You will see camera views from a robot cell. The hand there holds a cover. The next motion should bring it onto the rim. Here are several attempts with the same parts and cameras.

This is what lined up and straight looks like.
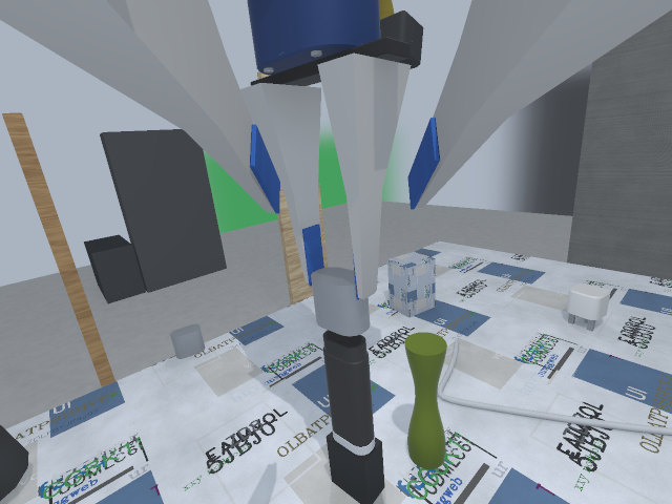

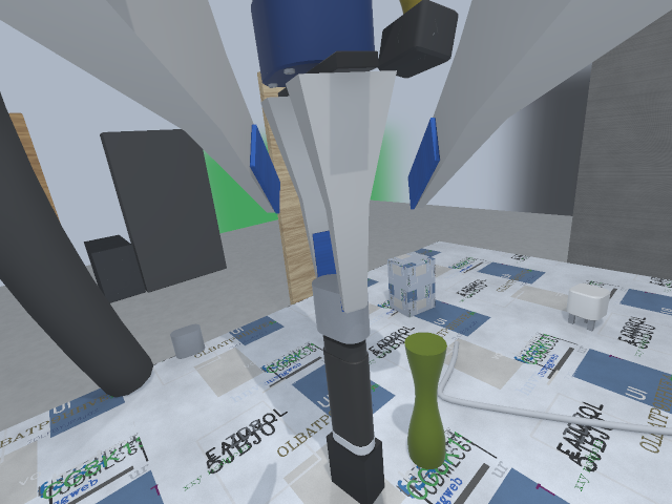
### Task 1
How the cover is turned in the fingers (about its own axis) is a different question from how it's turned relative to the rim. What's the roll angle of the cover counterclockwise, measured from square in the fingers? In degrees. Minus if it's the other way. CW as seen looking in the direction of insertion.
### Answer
26
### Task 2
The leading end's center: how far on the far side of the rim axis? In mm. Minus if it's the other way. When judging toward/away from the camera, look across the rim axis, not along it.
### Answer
0.2
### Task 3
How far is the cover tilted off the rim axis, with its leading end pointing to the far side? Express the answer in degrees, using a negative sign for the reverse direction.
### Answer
0
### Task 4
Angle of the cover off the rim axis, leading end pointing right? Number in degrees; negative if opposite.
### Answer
0
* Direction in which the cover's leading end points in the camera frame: [0.08, 0.95, 0.31]

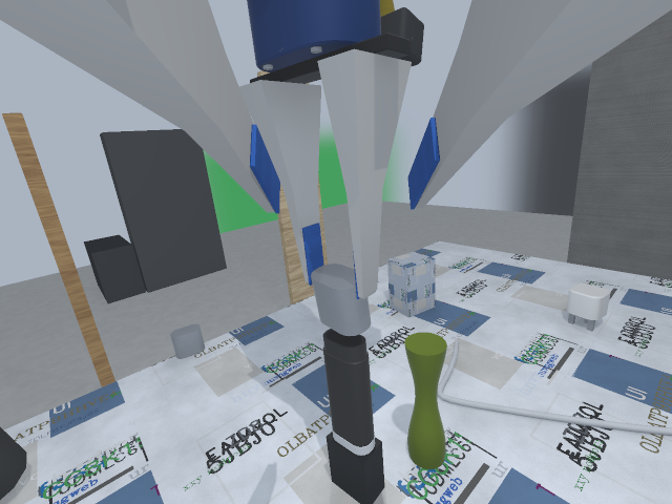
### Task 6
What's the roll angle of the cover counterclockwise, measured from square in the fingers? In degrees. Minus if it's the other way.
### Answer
-8
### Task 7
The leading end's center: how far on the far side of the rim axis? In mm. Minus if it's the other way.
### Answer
1.7
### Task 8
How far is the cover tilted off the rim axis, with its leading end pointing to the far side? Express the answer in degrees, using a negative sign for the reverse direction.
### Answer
7
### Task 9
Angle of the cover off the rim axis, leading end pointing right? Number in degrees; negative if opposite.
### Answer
4
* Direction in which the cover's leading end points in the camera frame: [0.15, 0.90, 0.42]
